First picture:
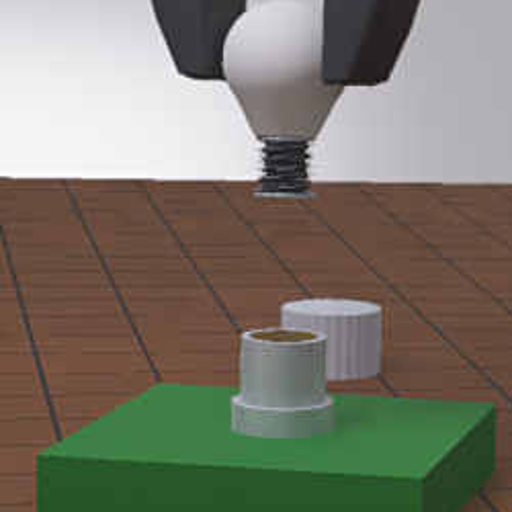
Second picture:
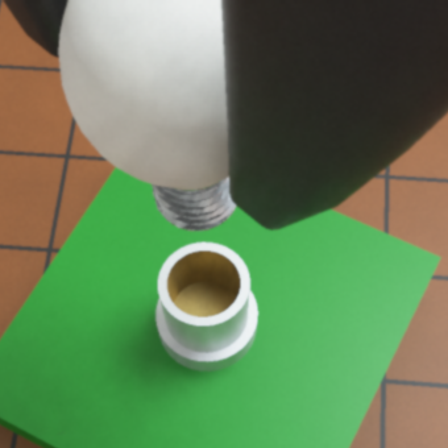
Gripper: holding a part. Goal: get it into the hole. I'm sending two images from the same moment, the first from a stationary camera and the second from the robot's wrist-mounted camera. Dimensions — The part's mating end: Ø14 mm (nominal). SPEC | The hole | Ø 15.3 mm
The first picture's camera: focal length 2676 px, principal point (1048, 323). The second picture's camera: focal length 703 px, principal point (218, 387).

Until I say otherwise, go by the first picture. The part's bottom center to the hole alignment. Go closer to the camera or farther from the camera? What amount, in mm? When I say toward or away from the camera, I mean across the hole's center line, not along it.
0 mm
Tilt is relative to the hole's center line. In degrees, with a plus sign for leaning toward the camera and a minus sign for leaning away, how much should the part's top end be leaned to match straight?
+5°
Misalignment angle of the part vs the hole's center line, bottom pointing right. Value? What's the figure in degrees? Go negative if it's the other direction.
0
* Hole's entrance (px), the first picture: (284, 336)
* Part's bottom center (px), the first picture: (284, 197)
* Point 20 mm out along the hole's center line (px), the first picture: (285, 249)
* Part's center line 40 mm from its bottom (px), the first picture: (287, 20)
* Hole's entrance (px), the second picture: (203, 283)
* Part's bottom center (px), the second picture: (197, 194)
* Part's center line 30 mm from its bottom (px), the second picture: (180, 69)
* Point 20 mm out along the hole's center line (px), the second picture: (199, 231)
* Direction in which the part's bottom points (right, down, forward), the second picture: [0.04, 0.23, 0.97]
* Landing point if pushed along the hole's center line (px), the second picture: (205, 284)
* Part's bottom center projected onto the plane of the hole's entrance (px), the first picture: (282, 335)
